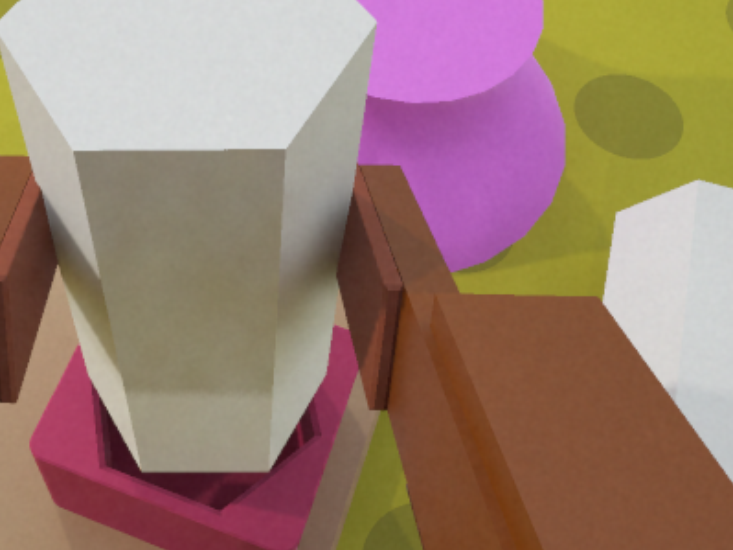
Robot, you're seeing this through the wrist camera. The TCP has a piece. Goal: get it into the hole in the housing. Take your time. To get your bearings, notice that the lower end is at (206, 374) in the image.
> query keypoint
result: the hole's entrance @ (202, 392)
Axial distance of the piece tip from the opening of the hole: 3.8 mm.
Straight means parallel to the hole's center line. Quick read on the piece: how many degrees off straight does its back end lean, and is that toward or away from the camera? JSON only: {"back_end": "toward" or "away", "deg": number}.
{"back_end": "away", "deg": 5}
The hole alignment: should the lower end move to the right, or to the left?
Left
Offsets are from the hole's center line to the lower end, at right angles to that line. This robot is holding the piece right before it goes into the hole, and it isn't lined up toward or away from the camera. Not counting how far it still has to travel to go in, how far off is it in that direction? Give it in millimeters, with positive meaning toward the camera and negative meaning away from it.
-1.6 mm
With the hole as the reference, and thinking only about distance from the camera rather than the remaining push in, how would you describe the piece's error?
Further from the camera than the target
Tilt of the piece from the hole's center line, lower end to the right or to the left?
Right
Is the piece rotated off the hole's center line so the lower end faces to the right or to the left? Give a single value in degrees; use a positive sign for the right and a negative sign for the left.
+2
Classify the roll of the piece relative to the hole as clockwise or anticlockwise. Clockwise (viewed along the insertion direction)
Anticlockwise
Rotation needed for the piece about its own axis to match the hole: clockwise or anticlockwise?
Clockwise
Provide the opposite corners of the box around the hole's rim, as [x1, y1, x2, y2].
[95, 292, 312, 503]
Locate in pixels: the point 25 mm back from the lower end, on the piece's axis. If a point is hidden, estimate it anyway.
(201, 291)
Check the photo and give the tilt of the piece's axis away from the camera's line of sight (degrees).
28
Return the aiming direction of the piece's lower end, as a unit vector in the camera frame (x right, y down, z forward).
[0.02, 0.58, 0.82]
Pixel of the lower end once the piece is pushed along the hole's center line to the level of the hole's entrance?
(206, 383)
